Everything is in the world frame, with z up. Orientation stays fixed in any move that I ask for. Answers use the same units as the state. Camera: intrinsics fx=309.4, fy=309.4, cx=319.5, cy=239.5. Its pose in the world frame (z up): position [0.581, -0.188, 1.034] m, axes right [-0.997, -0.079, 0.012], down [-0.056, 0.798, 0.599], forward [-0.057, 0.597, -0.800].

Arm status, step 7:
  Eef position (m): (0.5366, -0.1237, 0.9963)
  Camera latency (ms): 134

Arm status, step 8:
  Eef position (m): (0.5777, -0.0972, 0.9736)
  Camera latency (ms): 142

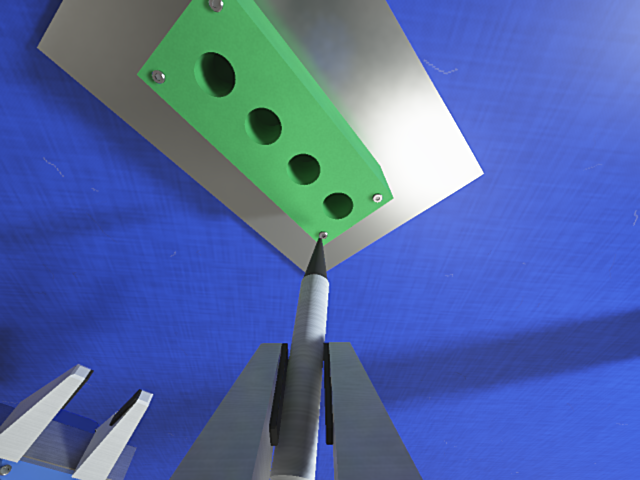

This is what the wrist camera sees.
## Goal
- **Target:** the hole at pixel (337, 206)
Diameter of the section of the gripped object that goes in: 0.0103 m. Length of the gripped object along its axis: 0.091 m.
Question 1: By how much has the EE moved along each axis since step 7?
(0.0411, 0.0265, -0.0227)
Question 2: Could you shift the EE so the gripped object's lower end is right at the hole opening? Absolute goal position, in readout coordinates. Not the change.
(0.5705, -0.1106, 0.9651)
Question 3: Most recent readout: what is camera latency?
142 ms
